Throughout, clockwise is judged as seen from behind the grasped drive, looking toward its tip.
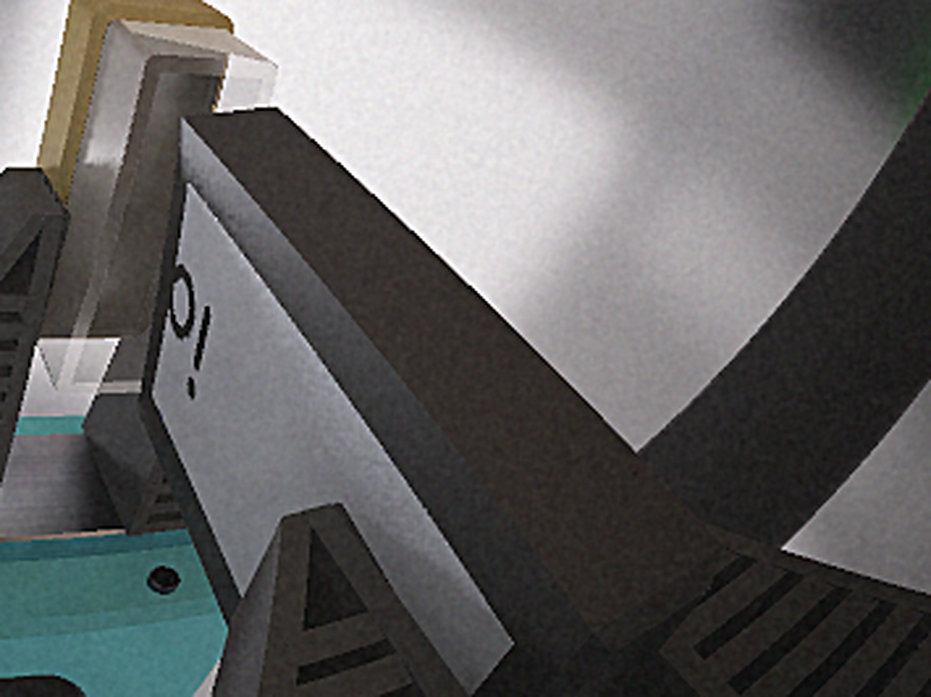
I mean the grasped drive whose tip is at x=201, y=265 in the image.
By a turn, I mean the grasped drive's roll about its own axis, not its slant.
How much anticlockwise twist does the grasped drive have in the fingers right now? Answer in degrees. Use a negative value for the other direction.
3
